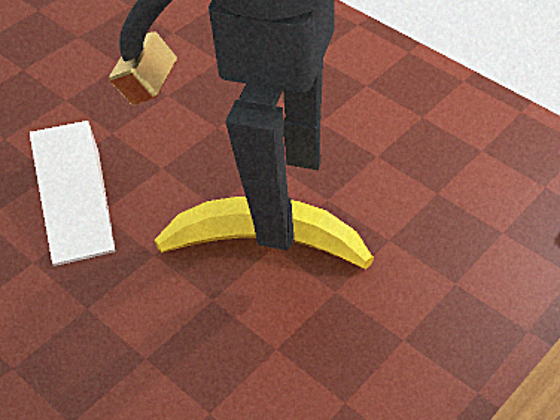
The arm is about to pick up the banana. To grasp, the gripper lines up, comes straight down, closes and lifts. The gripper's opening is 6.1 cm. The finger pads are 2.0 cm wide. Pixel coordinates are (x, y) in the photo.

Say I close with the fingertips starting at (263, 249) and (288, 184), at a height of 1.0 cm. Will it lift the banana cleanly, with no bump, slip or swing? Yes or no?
Yes
